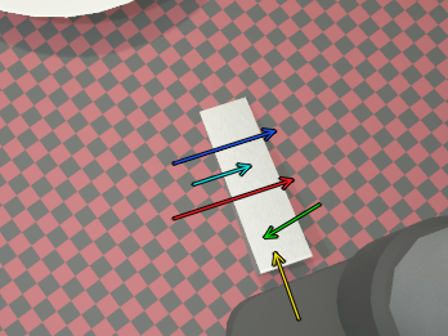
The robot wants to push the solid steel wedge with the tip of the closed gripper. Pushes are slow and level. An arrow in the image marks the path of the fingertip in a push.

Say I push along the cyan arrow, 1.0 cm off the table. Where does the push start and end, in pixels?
From [193, 184] to [249, 166]

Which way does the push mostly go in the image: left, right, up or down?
right

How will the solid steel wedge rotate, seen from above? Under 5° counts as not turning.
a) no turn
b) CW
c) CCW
b
